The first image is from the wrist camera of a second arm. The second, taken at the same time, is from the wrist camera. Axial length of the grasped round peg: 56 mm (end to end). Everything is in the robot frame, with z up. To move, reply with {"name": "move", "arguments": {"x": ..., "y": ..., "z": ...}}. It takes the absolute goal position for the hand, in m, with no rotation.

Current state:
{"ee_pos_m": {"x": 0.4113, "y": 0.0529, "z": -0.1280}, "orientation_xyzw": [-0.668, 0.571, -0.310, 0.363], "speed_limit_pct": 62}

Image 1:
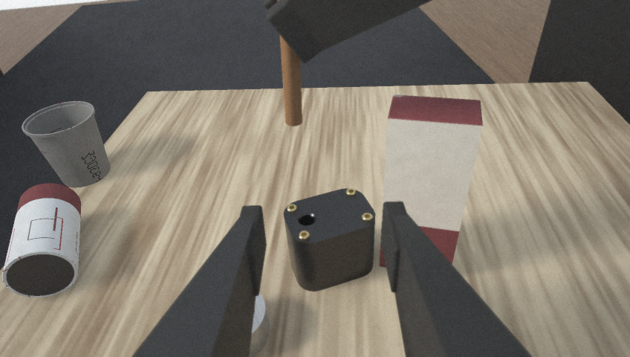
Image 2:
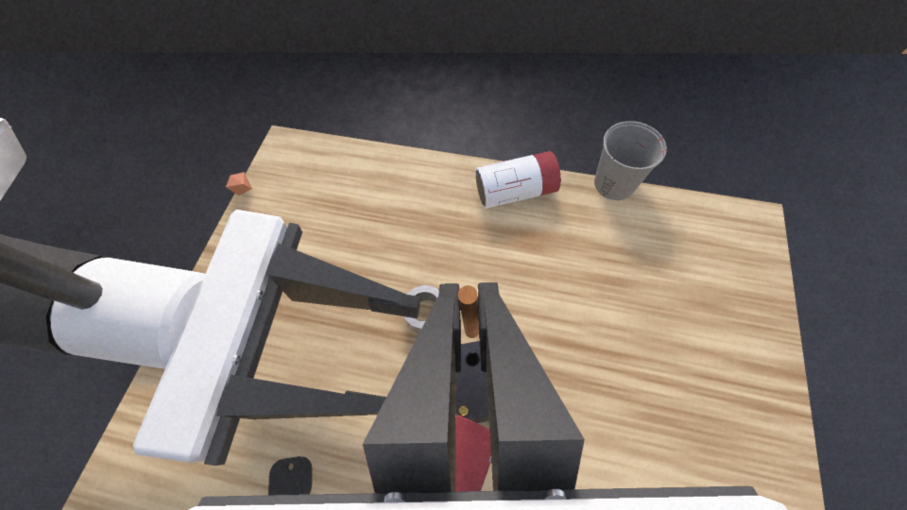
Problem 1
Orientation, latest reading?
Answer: [-0.668, 0.571, -0.310, 0.363]

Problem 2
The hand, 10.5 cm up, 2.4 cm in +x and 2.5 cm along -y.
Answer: {"name": "move", "arguments": {"x": 0.4353, "y": 0.0279, "z": -0.0230}}
